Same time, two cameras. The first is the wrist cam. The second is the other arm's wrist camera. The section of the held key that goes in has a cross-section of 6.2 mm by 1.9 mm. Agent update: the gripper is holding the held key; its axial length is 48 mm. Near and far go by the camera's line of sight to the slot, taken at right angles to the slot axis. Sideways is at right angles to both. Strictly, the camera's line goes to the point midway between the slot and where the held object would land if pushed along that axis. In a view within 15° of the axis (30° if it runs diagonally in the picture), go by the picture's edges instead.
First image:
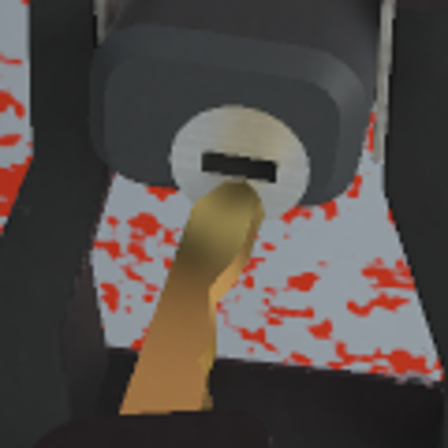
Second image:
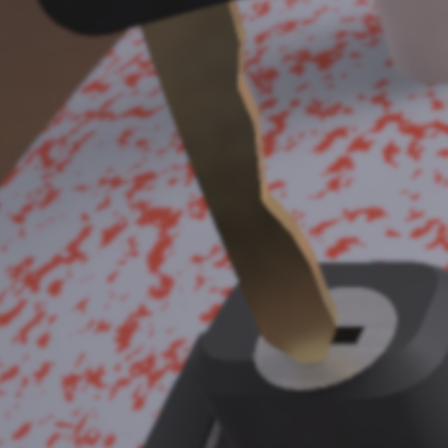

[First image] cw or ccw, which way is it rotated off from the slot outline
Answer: ccw
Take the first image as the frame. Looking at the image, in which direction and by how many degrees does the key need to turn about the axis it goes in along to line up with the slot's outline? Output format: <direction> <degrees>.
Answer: clockwise 16
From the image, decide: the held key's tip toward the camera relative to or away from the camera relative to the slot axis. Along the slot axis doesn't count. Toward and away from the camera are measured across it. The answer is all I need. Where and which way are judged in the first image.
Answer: away
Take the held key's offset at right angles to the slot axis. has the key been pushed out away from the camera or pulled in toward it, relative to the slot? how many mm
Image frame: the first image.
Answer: pushed out away from the camera, 2.3 mm
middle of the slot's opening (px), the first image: (239, 166)
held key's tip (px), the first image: (237, 189)
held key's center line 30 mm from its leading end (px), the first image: (160, 428)
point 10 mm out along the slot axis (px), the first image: (215, 235)
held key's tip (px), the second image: (314, 354)
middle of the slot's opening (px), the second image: (324, 335)
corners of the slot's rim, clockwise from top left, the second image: (294, 326), (365, 326), (356, 345), (284, 345)
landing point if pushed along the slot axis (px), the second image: (314, 355)
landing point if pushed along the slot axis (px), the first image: (237, 188)
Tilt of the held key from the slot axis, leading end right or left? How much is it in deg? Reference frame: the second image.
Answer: 0 degrees
